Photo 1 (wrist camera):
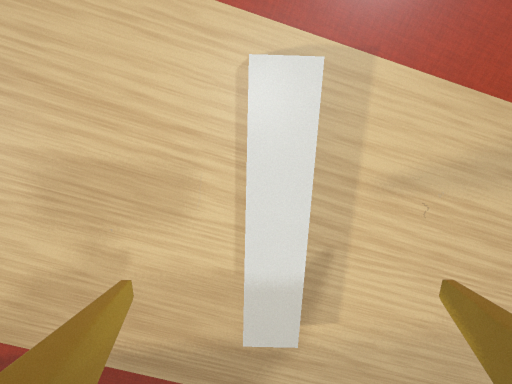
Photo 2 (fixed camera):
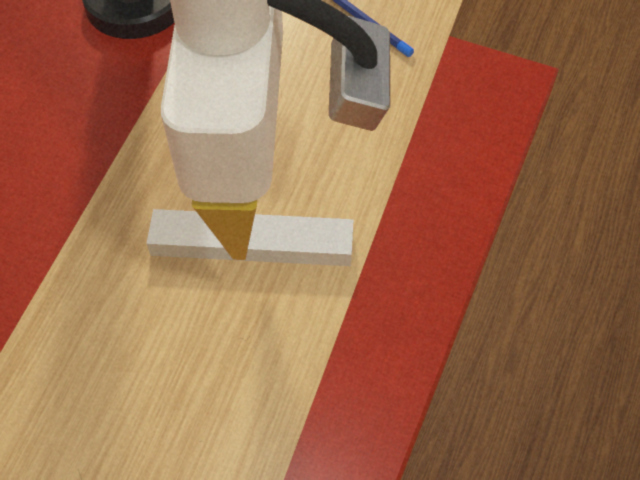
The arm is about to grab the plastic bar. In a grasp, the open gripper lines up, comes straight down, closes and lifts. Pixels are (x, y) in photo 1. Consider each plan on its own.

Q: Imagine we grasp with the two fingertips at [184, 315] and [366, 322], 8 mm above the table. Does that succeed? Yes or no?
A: Yes

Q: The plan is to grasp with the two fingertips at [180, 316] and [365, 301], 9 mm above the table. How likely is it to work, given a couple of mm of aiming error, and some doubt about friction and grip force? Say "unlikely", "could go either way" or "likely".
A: likely

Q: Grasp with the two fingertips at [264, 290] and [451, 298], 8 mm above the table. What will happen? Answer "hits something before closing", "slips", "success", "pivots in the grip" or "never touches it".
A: hits something before closing
